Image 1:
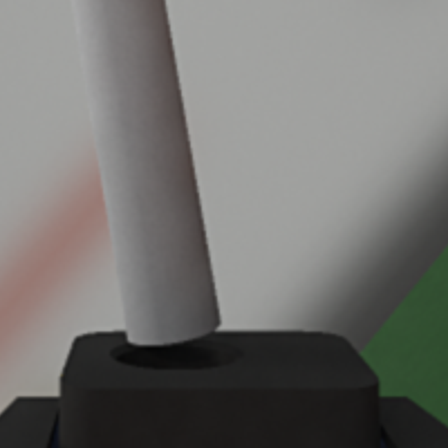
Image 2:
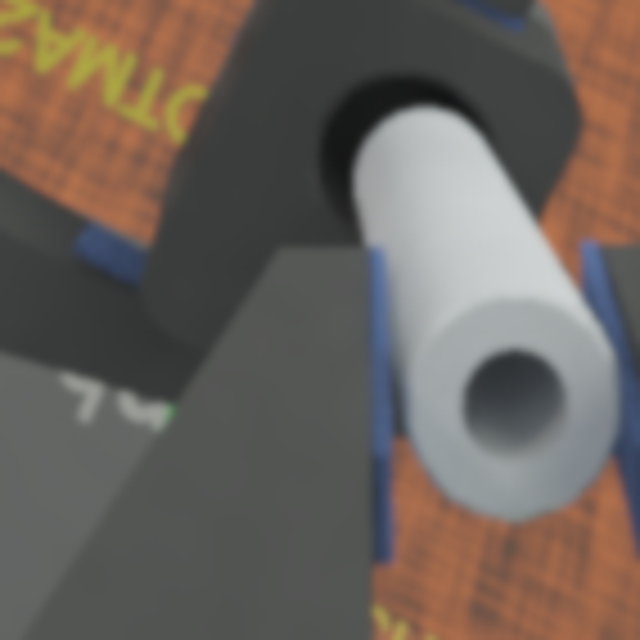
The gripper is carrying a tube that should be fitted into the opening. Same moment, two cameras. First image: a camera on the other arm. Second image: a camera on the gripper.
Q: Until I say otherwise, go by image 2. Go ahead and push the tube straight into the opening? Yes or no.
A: No. Tilt the tube's rear end 3 degrees left and 10 degrees away from the camera, pivoting on its leading end. Shift the tube 2.0 mm left. Then push it straight in.
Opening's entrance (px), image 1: (176, 353)
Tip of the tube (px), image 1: (174, 330)
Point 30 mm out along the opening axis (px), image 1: (176, 146)
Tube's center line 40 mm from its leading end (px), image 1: (129, 65)
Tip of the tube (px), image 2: (424, 181)
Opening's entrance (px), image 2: (403, 164)
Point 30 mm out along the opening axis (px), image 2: (410, 281)
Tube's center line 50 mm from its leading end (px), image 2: (470, 296)
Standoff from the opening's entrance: 2.8 mm
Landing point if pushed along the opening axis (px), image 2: (423, 172)
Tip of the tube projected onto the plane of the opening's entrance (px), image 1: (174, 349)
